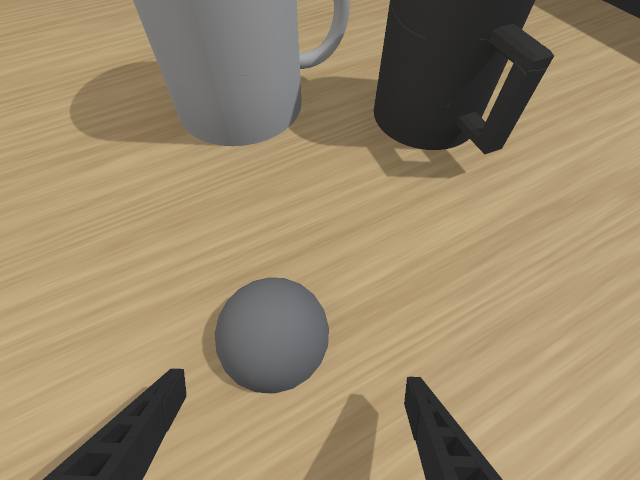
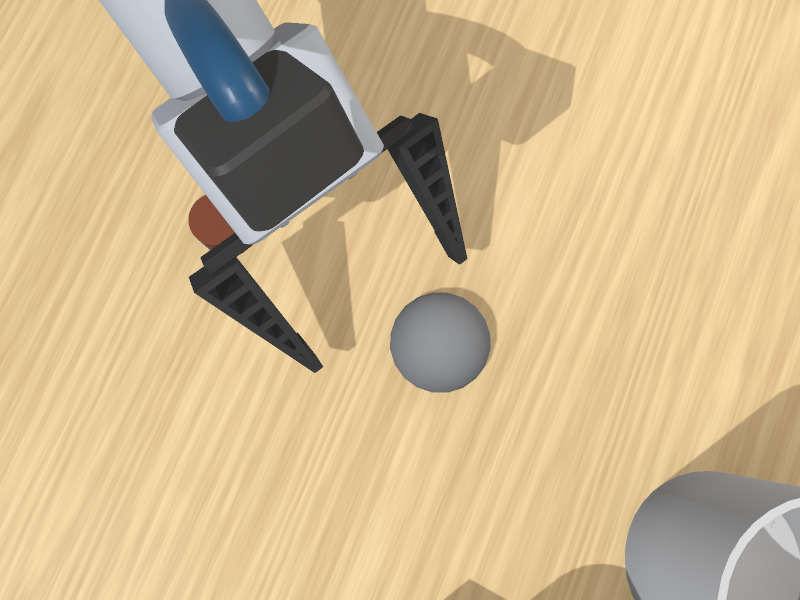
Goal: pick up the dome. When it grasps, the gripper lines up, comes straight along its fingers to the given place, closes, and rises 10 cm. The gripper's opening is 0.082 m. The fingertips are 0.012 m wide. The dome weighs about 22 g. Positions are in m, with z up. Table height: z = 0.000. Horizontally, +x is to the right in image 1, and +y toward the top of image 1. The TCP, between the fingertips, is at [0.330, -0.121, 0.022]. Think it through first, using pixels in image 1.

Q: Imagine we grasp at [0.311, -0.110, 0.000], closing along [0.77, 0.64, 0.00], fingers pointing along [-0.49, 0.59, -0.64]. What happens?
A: Open fingertips: [170, 438] and [326, 313]
Their height above the table: 0.000 m
Way in: a finger hits the table at [345, 321].
Answer: A finger hits the table on the way in.
